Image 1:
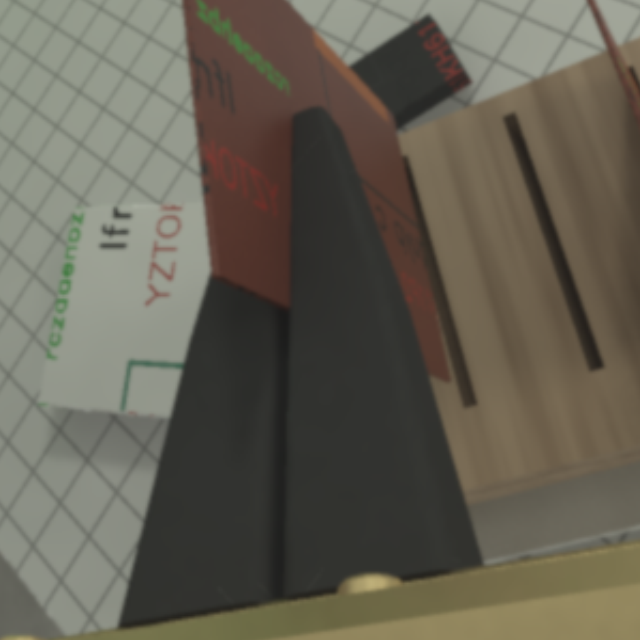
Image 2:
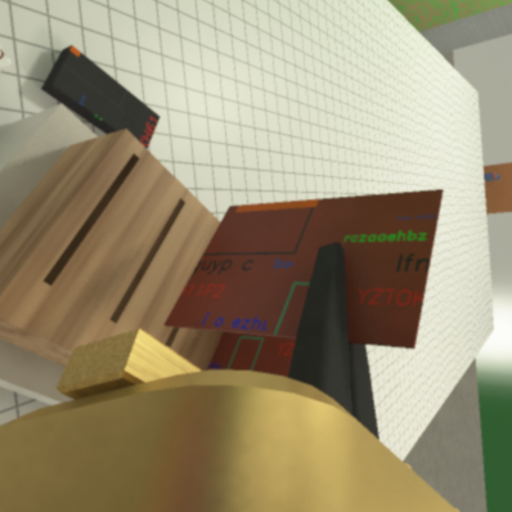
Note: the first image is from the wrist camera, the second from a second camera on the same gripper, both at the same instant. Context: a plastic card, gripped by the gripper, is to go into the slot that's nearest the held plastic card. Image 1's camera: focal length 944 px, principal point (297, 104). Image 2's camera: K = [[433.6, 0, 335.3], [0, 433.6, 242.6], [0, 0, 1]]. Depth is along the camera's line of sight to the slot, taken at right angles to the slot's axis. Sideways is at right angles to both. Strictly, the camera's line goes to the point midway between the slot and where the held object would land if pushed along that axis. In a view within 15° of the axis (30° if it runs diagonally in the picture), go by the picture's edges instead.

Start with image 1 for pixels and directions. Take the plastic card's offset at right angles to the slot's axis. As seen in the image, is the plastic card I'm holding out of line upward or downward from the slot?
upward
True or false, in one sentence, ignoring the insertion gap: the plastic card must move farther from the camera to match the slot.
True, it must move farther from the camera.
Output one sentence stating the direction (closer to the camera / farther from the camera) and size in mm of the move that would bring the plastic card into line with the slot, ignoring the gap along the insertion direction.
Move it 3 mm farther from the camera.
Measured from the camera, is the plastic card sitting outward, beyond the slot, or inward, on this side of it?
Inward
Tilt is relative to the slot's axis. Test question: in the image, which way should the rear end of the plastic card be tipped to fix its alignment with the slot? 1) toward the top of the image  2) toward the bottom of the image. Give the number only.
2
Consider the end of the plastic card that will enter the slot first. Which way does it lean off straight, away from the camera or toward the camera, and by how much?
Away from the camera, 2°
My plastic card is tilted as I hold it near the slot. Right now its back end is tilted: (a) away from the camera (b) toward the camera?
b
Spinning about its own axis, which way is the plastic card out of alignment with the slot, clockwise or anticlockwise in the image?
It's out clockwise.
